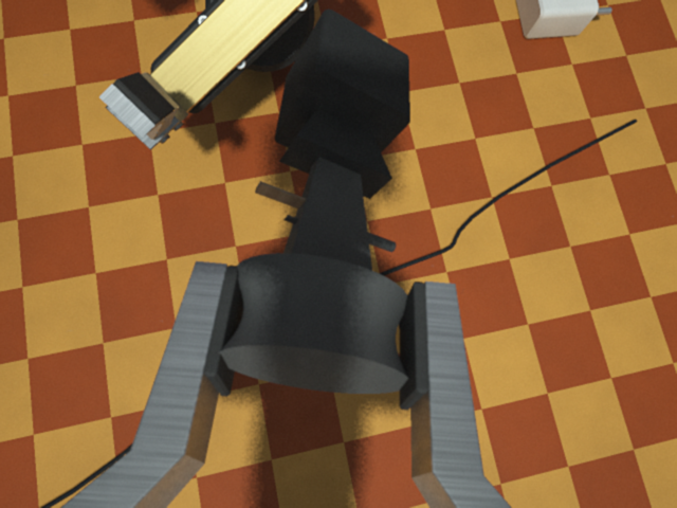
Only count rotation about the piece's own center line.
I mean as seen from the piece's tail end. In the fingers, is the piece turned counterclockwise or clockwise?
clockwise
